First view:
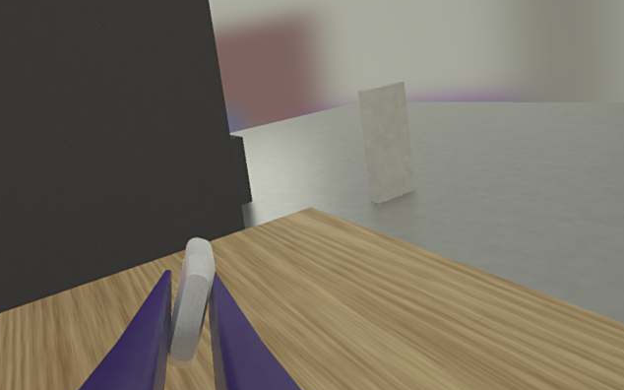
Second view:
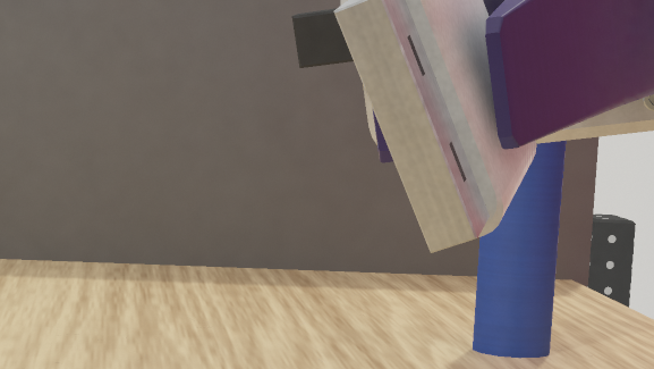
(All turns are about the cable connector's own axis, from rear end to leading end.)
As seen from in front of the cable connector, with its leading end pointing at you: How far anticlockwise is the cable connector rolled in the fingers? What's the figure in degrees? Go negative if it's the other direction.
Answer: 13
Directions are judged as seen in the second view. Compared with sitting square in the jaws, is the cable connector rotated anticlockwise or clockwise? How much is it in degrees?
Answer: Anticlockwise, 13°
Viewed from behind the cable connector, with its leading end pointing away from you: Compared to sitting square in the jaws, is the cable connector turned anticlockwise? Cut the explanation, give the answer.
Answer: No
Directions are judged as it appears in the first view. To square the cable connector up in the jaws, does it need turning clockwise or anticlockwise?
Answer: Anticlockwise
